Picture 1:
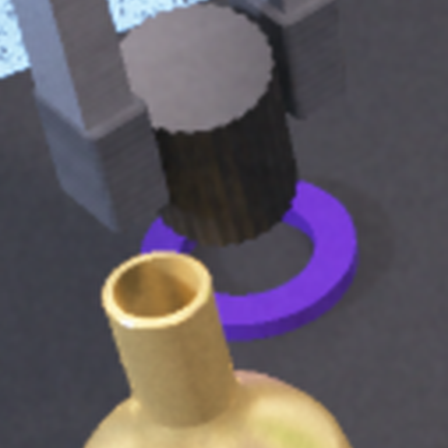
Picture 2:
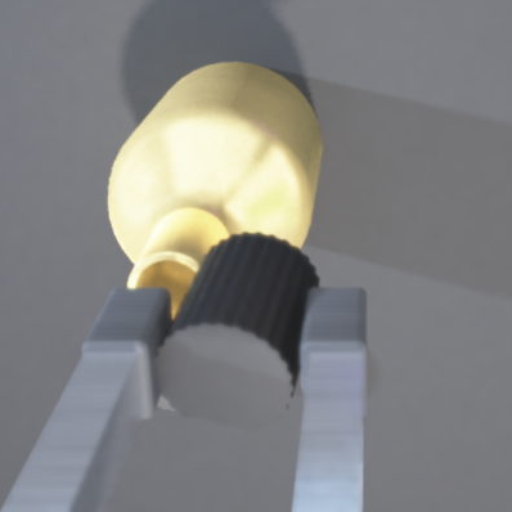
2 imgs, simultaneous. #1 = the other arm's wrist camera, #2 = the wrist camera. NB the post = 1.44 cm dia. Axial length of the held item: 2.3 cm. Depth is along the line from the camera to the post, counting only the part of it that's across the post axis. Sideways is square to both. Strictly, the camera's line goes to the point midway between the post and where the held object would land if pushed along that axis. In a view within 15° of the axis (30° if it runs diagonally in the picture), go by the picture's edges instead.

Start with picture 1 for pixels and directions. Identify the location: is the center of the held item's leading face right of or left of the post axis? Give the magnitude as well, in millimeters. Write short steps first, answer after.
Leading end at (224, 184), post at (156, 287)
Gap along the axis ≈ 5.1 mm
Pushed straight on, it lands at (231, 214)
Its miss has a component of 91.3 px right
Scale that way ≈ 7.45 px/mm
Offset = 91.3 / 7.45 = 12.3 mm
So: right, 12.3 mm
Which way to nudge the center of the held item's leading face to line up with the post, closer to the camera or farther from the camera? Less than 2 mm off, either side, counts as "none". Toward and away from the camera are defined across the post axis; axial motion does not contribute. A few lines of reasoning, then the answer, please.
Picture 1: leading end at (224, 184), post at (156, 287)
Picture 2: leading end at (259, 283), post at (169, 291)
Let g be the gap along the axis, d the offset away from picture 1's camera, and s the offset to the right in picture 1
s ≈ 12.3 mm
In picture 1 it looks 10.9 mm out along the axis: 0.75 g + 0.66 d - 0.02 s = 10.9
In picture 2 it looks -6.7 mm out along the axis: 0.5 g - 0.86 d + 0.03 s = -6.7
Solving: g = 5.0 mm, d = 11.2 mm
So: closer
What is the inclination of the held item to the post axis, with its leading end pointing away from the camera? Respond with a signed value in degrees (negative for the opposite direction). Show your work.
If it were straight, the held item would be seen about 51° from end-on
It's seen about 39° from end-on
Its back end leans 51 - 39 = 12° closer to the camera, so its leading end points farther from the camera
So: 12
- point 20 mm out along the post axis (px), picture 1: (121, 166)
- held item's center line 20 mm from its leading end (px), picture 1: (196, 81)
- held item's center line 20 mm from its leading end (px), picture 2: (227, 367)
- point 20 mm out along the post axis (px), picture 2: (140, 355)
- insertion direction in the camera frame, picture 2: [0.00, -0.29, 0.96]
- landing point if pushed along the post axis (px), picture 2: (263, 269)
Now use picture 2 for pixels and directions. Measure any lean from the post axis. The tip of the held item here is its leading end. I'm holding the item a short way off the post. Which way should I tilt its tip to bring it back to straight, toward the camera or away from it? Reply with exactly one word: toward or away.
away
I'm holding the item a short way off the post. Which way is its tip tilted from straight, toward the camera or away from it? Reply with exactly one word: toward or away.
toward
